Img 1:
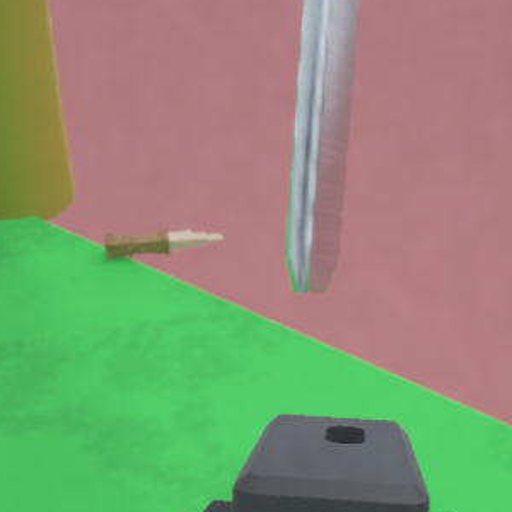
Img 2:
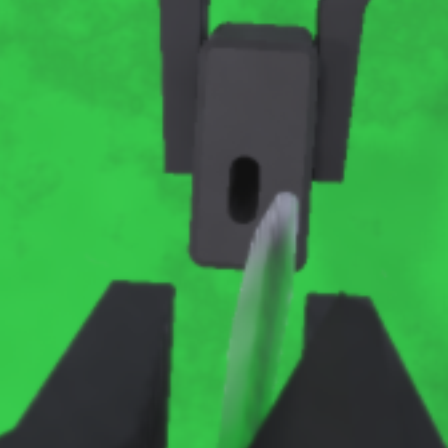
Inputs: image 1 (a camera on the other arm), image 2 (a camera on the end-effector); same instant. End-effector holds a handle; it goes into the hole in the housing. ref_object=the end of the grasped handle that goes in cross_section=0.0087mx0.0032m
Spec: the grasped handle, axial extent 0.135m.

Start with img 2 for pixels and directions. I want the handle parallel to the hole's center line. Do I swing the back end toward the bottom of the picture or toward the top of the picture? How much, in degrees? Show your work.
Leading end at (276, 216)
50 mm back along its center line: (260, 316)
If it were straight, that would be at (272, 332)
The difference has a component of 15.6 px toward the top of the picture
At about 10.58 px/mm, that's 15.6 / 10.58 = 1.5 mm
Its back end leans asin(1.5 / 50) = 2° that way, so its leading end points toward the bottom of the picture
So: 2° down

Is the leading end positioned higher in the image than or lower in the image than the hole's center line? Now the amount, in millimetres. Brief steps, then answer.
Leading end at (276, 216), hole at (243, 190)
Gap along the axis ≈ 15.4 mm
Pushed straight in, it lands at (276, 193)
Its miss has a component of 3.2 px toward the bottom of the picture
Scale that way ≈ 6.89 px/mm
Offset = 3.2 / 6.89 = 0.5 mm
So: 0.5 mm lower

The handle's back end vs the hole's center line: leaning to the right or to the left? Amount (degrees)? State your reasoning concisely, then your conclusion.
Leading end at (276, 216)
50 mm back along its center line: (260, 316)
If it were straight, that would be at (272, 332)
The difference has a component of 11.8 px to the left
At about 10.71 px/mm, that's 11.8 / 10.71 = 1.1 mm
Its back end leans asin(1.1 / 50) = 1° that way, so its leading end points to the right
So: 1° left

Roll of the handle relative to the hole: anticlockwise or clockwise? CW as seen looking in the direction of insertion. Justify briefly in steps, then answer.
Across its leading end, its midline runs from (269, 213) to (282, 220)
Matched to the hole, that would run from (268, 216) to (283, 217)
So it's rolled about 27° clockwise
So: Clockwise

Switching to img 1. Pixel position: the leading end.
(310, 292)

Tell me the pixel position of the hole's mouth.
(345, 434)

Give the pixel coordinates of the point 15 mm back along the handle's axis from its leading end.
(320, 154)

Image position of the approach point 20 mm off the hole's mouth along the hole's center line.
(355, 253)

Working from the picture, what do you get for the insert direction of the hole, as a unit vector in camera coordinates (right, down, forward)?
[-0.05, 1.00, 0.06]

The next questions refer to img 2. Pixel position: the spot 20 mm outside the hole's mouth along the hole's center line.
(239, 220)

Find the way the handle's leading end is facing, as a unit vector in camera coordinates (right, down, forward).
[0.07, -0.01, 1.00]

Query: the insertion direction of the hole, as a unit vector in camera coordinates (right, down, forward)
[0.05, -0.04, 1.00]

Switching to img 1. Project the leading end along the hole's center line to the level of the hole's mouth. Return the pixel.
(302, 431)

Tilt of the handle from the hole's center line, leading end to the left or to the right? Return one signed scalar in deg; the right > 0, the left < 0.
-1

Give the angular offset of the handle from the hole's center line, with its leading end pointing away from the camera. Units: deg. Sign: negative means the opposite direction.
2

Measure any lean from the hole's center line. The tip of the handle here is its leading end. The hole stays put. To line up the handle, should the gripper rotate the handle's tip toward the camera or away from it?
Rotate the tip 2° toward the camera.
